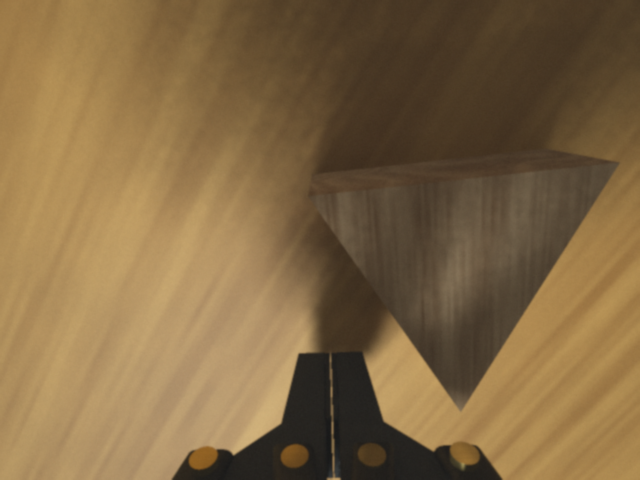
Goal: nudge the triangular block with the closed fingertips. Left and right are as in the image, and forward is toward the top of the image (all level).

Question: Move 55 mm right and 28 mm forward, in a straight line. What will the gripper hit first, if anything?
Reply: The triangular block

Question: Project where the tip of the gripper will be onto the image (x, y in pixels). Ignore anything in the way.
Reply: (573, 278)

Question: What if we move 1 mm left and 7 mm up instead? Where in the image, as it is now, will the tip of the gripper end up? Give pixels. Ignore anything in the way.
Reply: (325, 397)

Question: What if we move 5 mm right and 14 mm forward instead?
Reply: (351, 330)

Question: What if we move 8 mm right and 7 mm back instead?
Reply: (362, 401)
